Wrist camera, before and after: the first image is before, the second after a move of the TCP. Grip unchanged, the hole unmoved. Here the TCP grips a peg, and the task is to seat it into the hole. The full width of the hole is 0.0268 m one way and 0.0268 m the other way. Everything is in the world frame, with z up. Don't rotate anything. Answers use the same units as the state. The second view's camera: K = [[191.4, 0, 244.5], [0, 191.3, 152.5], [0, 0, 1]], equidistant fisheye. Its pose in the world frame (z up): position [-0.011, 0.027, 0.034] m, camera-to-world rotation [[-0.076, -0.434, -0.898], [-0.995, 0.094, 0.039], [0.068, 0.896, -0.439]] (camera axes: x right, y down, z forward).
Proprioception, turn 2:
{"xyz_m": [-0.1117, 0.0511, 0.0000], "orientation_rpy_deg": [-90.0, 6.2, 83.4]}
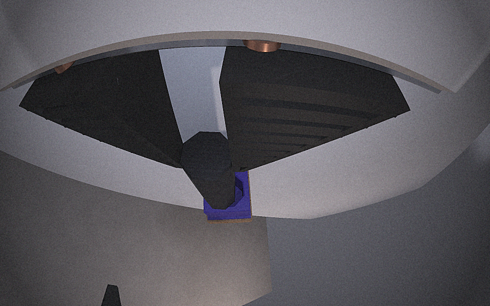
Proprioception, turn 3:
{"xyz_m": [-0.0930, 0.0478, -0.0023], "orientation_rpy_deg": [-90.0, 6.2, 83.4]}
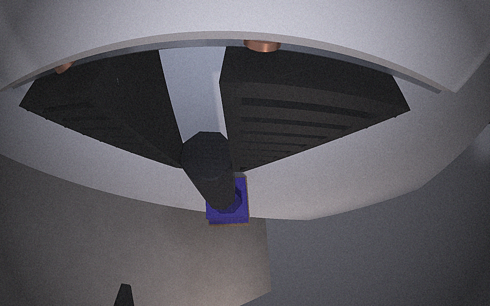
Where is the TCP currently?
[-0.0930, 0.0478, -0.0023]
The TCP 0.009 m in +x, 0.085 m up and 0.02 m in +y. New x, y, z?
[-0.0840, 0.0678, 0.0827]
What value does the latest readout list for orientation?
[-90.0, 6.2, 83.4]
